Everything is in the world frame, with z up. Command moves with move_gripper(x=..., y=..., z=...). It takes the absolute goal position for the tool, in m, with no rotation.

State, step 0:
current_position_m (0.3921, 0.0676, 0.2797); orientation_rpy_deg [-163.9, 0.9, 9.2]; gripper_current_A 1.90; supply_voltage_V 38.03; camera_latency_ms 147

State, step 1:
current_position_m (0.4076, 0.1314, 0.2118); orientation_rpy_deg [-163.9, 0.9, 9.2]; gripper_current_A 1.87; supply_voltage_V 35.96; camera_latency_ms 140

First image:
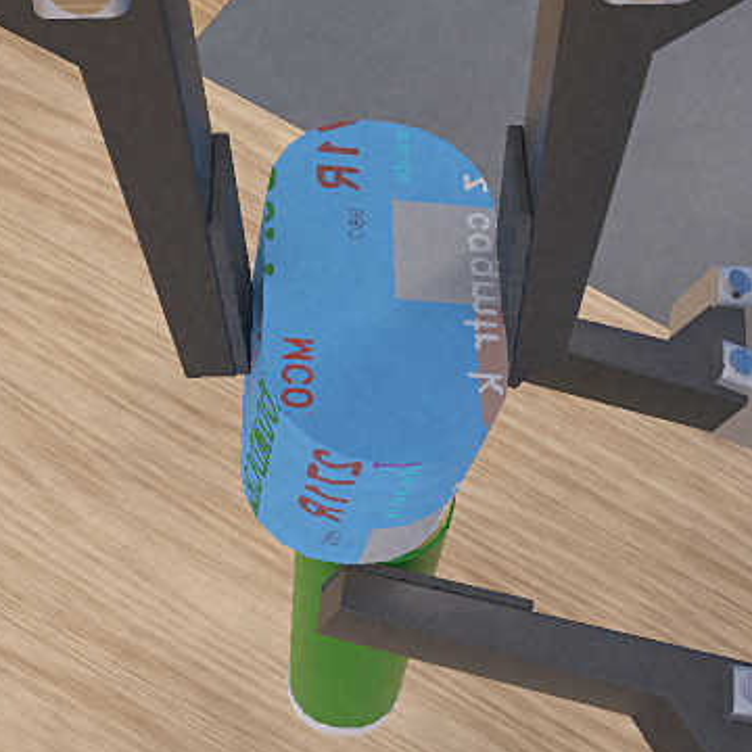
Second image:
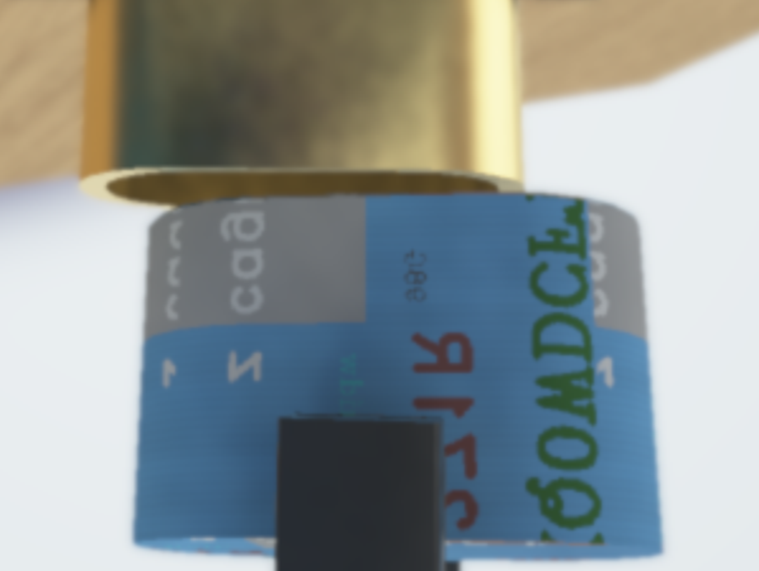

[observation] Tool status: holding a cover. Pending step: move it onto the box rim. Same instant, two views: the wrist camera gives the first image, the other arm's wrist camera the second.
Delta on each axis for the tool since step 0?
(0.0155, 0.0638, -0.0679)
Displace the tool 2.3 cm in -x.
move_gripper(x=0.3846, y=0.1314, z=0.2118)
